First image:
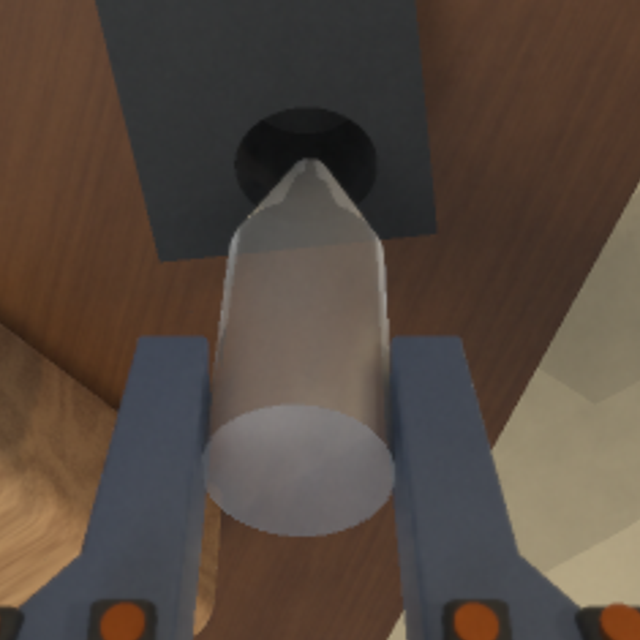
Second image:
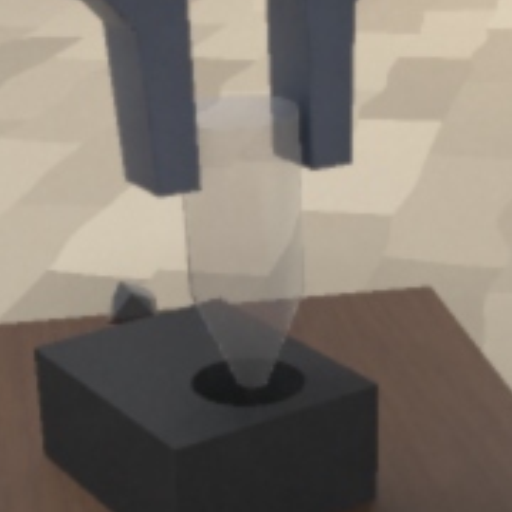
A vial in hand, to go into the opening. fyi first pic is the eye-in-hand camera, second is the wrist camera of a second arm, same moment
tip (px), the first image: (309, 172)
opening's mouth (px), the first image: (306, 166)
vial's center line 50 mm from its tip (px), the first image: (301, 389)
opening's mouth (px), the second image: (247, 381)
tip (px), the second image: (252, 381)
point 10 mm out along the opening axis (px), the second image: (246, 341)
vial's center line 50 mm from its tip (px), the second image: (240, 173)
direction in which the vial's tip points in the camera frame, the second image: [0.07, 0.90, 0.44]
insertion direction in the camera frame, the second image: [0.04, 0.91, 0.42]
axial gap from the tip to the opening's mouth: 0.3 mm
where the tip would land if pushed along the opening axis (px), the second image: (252, 382)
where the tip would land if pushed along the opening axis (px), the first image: (309, 171)
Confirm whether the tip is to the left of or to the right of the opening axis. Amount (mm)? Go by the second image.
right, 1.1 mm
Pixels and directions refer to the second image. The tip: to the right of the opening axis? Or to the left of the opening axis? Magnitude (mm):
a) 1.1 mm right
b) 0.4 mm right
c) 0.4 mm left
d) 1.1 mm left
a
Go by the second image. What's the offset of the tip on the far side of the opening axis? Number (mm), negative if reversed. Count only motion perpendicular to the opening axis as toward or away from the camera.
-0.8
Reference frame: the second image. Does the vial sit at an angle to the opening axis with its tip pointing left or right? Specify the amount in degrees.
right, 2°
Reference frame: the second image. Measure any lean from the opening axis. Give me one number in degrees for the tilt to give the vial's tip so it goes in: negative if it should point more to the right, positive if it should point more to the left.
+2°
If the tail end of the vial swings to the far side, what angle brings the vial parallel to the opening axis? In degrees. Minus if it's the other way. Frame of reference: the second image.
1
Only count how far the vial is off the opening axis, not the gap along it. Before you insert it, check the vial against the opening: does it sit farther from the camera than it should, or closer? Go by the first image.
Farther
